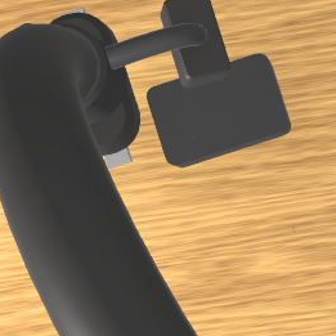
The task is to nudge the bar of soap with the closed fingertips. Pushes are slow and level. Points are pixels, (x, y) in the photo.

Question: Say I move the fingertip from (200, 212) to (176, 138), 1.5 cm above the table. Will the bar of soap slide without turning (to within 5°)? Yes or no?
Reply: No
